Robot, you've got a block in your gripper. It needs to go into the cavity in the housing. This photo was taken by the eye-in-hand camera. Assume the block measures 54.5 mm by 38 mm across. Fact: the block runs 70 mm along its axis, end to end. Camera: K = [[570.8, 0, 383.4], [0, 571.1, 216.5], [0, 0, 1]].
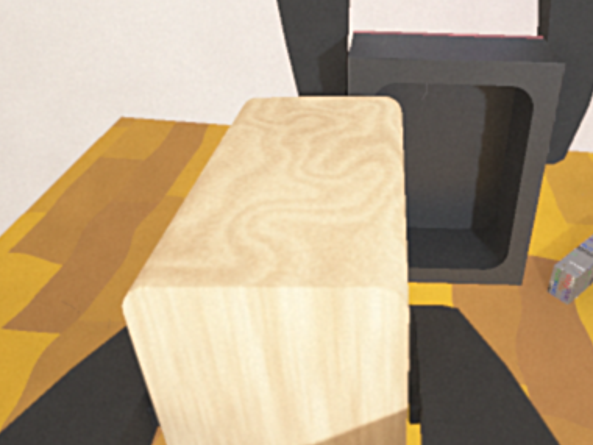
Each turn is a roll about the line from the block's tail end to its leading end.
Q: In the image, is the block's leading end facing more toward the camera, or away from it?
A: away
